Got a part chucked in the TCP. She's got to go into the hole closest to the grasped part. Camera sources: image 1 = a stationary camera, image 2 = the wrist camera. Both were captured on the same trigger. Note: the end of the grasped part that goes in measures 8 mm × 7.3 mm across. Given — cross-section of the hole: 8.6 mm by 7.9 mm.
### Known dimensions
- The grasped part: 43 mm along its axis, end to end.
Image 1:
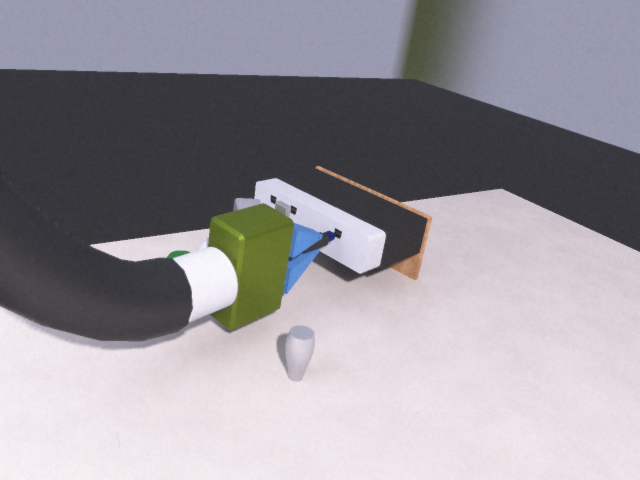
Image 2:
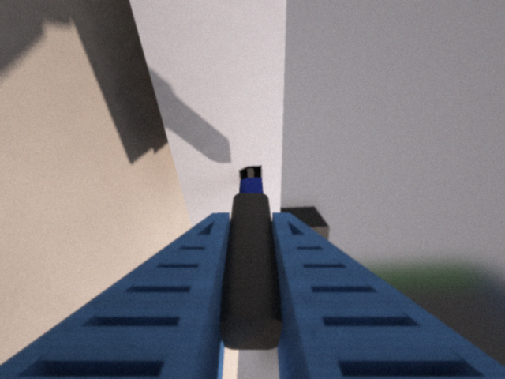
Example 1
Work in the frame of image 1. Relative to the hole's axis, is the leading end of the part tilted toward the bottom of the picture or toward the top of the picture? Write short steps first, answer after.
Leading end at (332,235)
10 mm back along its center line: (325,238)
If it were straight, that would be at (324,237)
The difference has a component of 0.4 px toward the bottom of the picture
At about 1.08 px/mm, that's 0.4 / 1.08 = 0.4 mm
Its rear end leans asin(0.4 / 10) = 2° that way, so its leading end points toward the top of the picture
=> Up
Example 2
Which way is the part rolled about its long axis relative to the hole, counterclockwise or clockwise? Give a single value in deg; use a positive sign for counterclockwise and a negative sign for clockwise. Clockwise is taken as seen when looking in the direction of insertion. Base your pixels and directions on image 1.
-3
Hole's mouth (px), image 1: (337,233)
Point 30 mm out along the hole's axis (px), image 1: (315,240)
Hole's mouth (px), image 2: (250,177)
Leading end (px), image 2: (250,187)
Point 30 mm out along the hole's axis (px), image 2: (251,232)
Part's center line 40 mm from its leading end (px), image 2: (250,313)
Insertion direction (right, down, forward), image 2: [-0.01, -0.52, 0.86]
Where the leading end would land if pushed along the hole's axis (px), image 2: (250,177)
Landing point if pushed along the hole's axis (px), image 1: (337,233)
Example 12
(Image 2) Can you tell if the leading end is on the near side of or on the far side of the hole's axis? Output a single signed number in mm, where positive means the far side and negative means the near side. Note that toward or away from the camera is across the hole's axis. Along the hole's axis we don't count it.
-0.1
